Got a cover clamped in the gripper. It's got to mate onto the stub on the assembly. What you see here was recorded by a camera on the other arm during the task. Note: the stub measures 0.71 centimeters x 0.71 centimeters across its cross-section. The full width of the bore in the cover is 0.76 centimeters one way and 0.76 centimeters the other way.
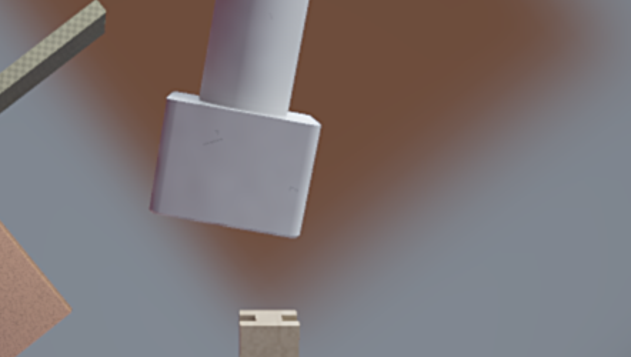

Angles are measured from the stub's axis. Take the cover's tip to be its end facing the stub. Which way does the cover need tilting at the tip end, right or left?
Right

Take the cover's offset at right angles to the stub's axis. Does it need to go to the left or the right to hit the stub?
right

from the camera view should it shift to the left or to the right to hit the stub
to the right

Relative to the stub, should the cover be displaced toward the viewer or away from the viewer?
Away from the viewer
